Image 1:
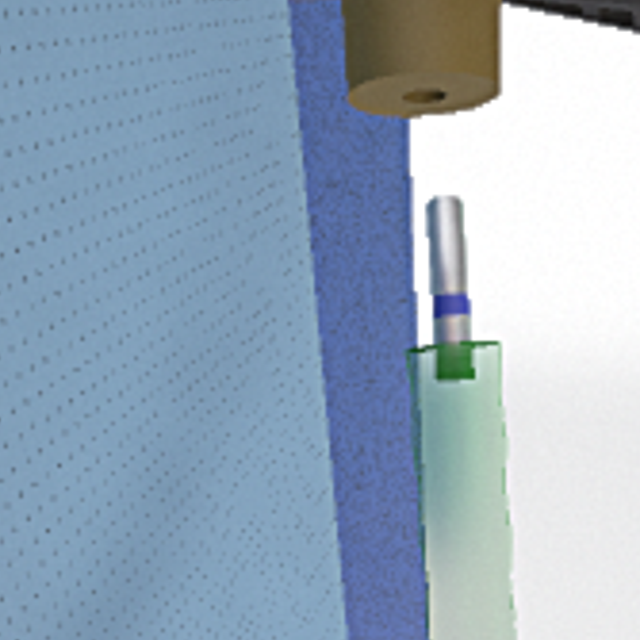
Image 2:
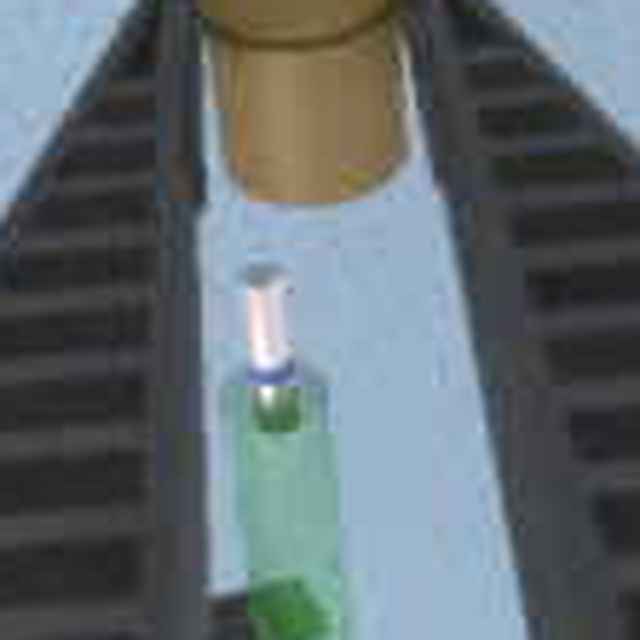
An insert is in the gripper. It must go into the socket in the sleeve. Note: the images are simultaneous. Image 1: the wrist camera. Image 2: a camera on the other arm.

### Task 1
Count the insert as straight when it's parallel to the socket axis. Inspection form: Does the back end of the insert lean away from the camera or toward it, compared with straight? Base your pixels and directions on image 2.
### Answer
The back end leans 2° toward the camera.

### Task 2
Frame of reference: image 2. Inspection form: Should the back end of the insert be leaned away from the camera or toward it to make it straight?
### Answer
The back end should be leaned 2° away from the camera.

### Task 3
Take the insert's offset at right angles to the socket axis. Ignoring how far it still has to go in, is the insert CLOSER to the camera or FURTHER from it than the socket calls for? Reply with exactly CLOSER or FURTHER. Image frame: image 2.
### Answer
CLOSER
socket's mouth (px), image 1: (424, 96)
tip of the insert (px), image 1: (443, 198)
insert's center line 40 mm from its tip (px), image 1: (471, 629)
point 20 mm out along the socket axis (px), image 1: (433, 328)
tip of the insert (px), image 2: (259, 275)
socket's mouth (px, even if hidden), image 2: (315, 151)
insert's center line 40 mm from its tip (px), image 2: (301, 614)
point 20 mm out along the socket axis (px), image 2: (336, 342)
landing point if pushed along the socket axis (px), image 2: (245, 180)
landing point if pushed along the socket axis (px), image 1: (439, 75)

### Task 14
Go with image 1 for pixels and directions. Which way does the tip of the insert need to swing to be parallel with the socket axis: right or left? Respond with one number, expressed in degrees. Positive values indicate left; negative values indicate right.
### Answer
-2

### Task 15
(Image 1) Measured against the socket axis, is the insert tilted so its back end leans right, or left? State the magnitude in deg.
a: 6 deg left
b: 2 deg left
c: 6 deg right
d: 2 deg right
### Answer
d

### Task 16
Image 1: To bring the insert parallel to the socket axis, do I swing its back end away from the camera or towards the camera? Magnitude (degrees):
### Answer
away, 1 deg

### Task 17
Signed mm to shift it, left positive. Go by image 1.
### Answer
1 mm

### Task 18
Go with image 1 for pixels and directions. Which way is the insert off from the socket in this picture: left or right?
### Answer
right
